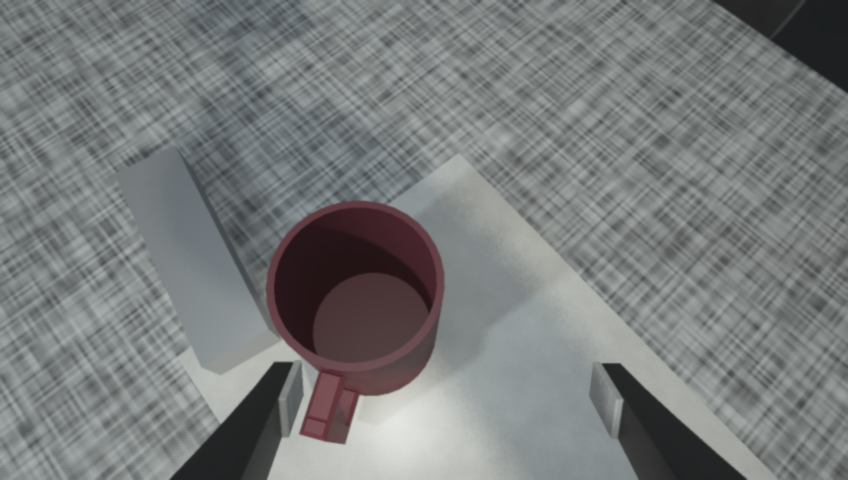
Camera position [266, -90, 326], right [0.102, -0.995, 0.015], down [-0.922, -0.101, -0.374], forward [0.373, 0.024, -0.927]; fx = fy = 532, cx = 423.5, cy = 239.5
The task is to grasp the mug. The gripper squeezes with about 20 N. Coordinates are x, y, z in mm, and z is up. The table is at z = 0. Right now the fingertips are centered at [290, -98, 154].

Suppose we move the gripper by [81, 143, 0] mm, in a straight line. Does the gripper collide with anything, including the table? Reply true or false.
false

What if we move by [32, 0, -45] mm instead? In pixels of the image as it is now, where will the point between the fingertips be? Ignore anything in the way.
[447, 314]

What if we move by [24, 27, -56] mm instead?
[382, 331]

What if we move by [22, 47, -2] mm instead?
[315, 296]

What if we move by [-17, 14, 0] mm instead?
[395, 430]

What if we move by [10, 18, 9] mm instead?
[394, 336]

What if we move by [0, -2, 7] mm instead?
[453, 375]

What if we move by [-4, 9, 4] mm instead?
[416, 385]

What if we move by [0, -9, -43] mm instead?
[463, 394]
